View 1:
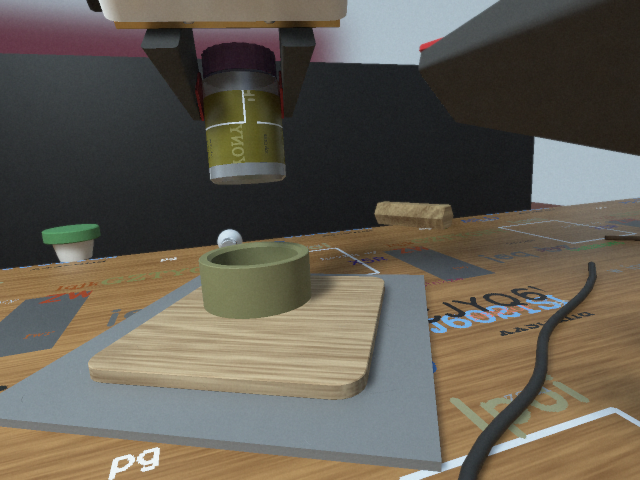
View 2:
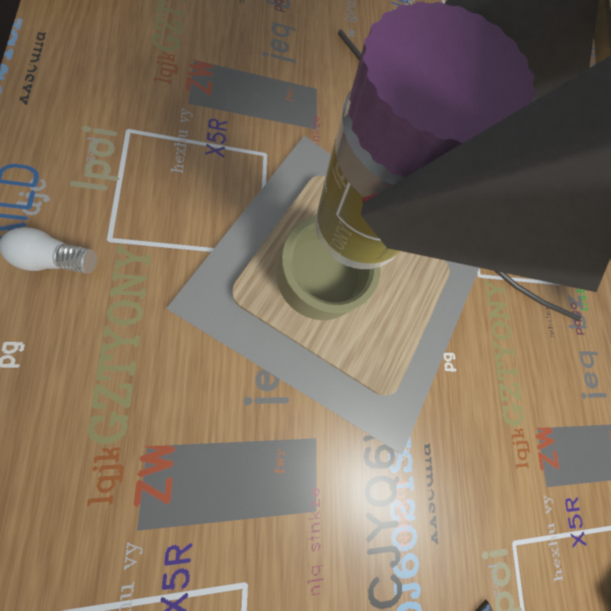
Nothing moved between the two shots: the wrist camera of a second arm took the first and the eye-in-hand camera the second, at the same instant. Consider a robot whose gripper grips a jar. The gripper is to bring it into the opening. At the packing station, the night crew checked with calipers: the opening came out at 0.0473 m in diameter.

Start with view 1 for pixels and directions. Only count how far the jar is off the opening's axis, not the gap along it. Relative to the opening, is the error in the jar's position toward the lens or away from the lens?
Away from the lens
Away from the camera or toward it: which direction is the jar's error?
Away from the camera.
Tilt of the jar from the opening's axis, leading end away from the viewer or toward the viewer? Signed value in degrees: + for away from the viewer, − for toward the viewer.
-7
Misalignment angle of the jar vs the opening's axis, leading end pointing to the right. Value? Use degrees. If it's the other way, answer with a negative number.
0
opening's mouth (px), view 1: [255, 252]
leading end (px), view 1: [249, 181]
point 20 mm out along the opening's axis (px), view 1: [251, 217]
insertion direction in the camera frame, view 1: [0.05, 0.98, 0.20]
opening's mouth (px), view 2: [333, 261]
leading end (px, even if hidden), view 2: [359, 228]
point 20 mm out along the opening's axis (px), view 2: [346, 247]
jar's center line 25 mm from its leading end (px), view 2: [380, 191]
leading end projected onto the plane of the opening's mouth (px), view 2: [331, 261]
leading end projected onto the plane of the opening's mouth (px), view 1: [255, 252]
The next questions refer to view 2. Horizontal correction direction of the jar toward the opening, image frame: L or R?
R
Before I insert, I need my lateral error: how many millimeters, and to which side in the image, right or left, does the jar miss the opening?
1 mm, left
